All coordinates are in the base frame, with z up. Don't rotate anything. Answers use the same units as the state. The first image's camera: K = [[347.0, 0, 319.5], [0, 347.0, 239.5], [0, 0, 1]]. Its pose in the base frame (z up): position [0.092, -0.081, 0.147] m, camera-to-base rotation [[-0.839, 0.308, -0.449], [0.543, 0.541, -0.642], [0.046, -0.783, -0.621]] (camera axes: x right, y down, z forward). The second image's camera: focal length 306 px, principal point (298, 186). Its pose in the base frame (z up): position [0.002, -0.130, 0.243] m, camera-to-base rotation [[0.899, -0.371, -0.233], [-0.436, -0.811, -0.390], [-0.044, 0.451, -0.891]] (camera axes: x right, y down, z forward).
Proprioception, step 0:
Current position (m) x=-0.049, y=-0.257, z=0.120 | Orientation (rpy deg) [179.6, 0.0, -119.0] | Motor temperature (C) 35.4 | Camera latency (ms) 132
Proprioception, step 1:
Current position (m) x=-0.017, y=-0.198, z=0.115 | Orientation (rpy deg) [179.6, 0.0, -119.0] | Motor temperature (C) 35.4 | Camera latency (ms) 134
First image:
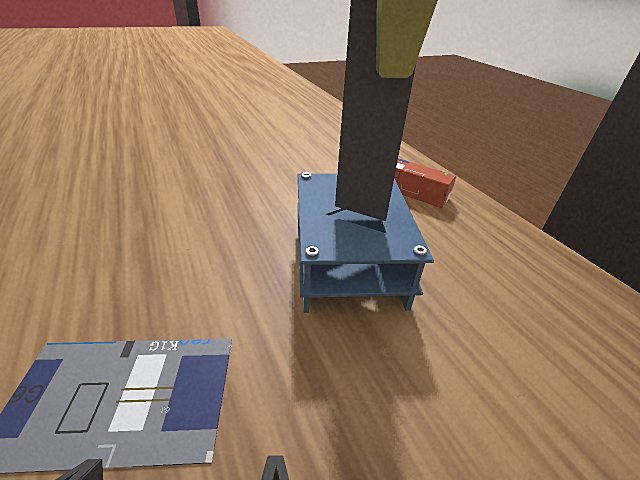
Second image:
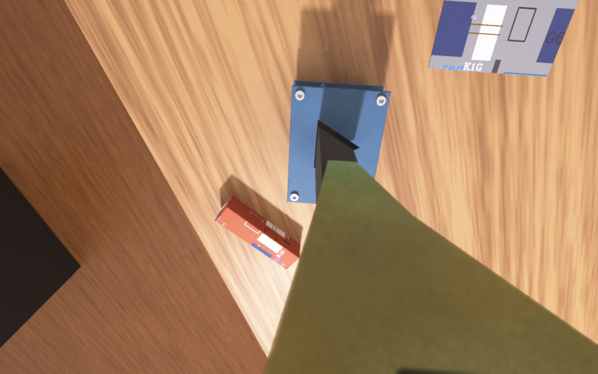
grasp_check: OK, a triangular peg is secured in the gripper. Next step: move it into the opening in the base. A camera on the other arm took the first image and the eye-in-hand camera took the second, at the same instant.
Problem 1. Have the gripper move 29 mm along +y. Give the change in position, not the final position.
x=0.000, y=0.029, z=0.000
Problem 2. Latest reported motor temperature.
35.4 C
